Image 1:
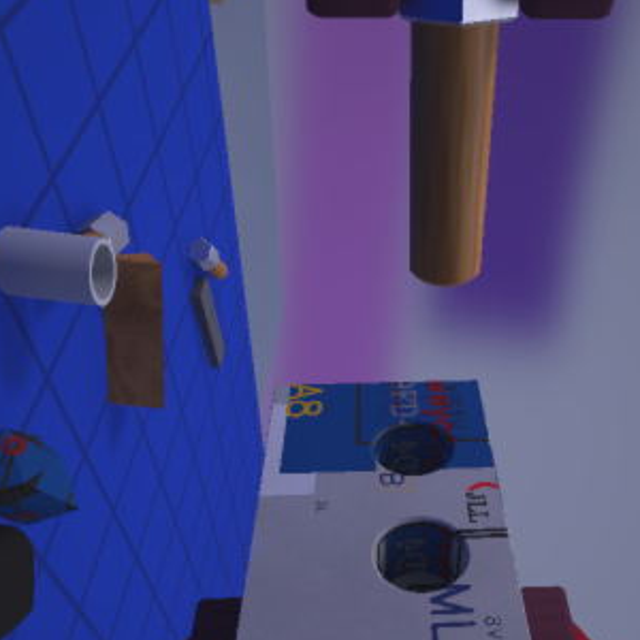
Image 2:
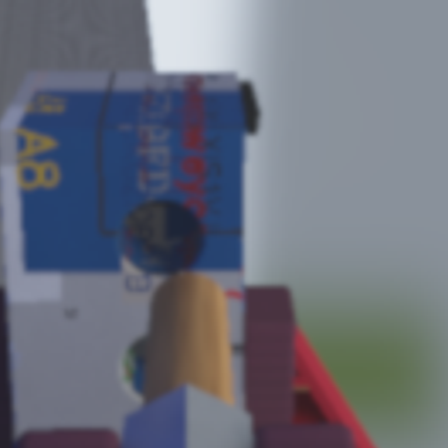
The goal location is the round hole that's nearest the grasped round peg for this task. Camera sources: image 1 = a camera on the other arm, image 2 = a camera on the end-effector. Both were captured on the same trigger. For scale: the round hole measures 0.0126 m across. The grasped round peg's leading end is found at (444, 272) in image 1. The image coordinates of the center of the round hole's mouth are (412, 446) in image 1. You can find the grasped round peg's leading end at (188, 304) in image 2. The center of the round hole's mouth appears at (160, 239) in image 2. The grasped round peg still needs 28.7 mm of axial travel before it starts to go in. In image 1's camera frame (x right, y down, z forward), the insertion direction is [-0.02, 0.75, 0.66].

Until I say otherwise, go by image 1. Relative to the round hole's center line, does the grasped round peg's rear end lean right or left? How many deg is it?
0°
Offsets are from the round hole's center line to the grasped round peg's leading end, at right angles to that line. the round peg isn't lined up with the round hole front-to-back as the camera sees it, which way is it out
back, away from the camera
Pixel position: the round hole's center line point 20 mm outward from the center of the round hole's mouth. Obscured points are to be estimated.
(413, 340)
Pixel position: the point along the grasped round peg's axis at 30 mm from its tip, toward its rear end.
(454, 19)
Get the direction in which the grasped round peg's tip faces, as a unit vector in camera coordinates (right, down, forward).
[-0.02, 0.75, 0.66]
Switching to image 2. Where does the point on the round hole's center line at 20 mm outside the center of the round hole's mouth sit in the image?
(156, 299)
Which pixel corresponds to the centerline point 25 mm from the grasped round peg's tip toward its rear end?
(187, 413)
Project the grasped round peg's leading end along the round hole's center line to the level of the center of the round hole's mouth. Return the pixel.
(189, 217)
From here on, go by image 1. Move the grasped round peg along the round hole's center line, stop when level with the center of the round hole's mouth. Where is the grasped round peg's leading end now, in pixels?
(437, 431)
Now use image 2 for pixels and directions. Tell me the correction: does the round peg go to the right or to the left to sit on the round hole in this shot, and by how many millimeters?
To the left, 4.2 millimeters
